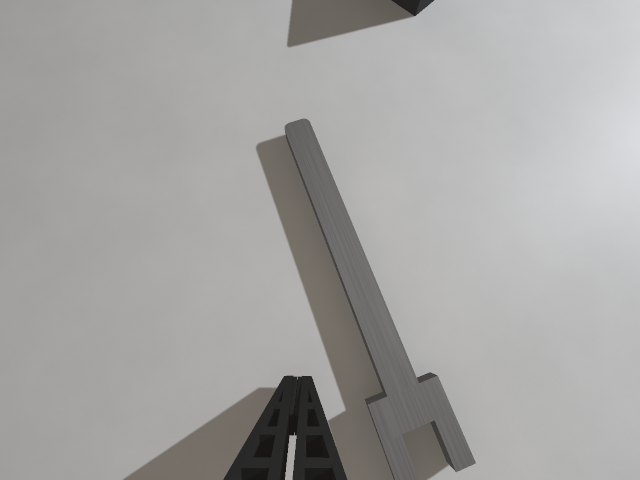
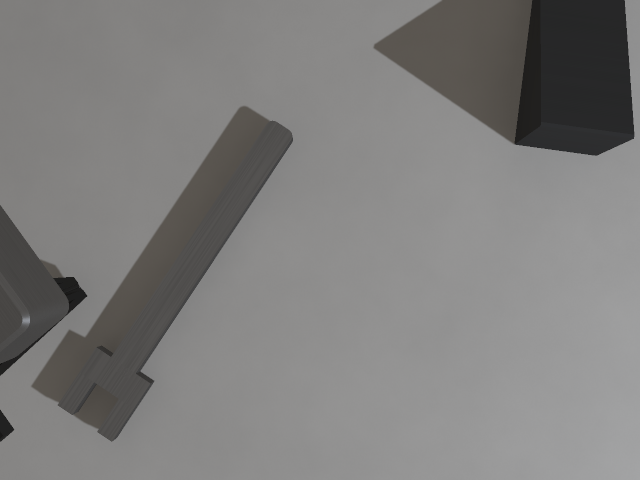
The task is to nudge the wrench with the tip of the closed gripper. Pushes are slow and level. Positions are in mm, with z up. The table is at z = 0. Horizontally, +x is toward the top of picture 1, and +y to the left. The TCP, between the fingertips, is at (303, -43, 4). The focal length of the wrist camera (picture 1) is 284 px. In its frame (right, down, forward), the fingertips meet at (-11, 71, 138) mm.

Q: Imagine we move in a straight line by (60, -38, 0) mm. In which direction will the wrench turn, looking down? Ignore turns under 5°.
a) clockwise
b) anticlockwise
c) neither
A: c

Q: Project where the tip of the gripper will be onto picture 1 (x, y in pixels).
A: (369, 263)

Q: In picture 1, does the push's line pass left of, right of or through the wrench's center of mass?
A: Through it

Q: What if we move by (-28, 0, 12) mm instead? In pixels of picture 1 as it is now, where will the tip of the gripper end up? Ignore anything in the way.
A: (294, 465)
